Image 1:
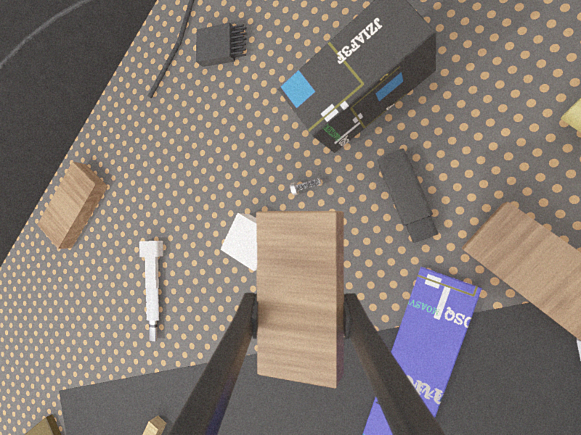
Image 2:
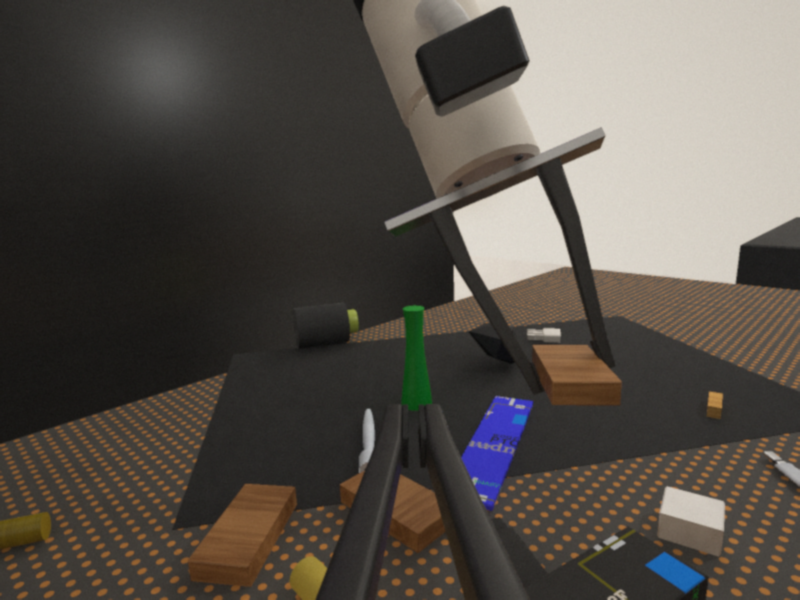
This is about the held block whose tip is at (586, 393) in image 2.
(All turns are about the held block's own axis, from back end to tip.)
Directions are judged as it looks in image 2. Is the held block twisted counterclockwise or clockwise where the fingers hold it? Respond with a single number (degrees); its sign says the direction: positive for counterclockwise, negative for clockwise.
-21.5
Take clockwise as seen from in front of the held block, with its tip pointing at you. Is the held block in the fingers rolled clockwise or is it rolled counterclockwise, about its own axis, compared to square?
Clockwise
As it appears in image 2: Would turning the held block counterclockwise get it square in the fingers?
Yes
